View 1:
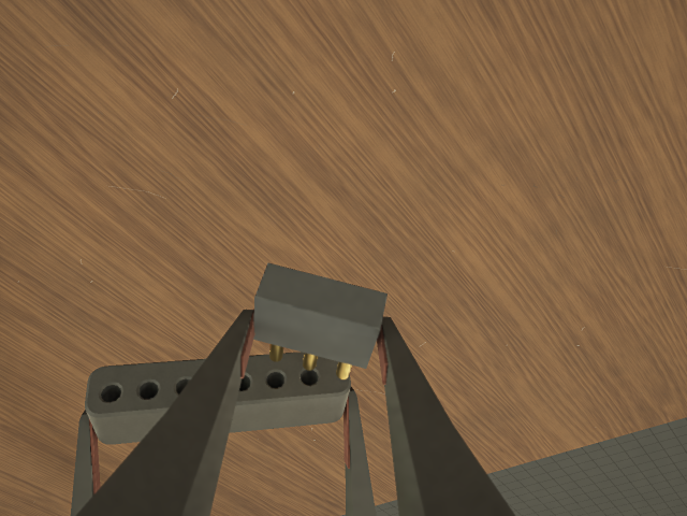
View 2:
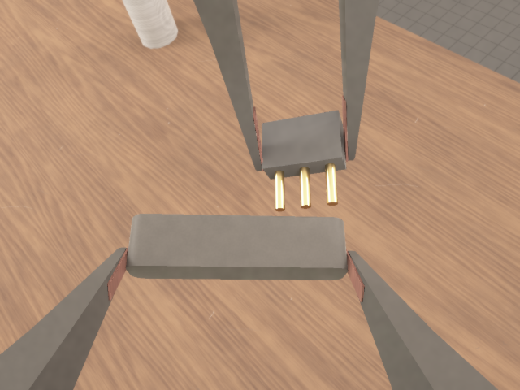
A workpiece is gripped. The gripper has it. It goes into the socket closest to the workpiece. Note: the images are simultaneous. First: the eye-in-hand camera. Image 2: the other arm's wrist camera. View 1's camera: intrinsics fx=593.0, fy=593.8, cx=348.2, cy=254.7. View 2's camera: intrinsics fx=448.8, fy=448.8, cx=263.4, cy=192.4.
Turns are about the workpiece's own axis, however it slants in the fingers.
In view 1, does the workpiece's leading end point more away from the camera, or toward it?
Away
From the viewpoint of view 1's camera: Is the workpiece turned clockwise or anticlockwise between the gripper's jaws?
Clockwise
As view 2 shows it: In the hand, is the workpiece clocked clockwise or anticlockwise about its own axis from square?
Anticlockwise
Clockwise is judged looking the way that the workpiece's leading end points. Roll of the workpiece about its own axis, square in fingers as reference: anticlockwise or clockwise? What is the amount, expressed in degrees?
Clockwise, 11°
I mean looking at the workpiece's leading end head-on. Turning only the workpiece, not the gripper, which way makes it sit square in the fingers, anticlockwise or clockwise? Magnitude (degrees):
Clockwise, 11°
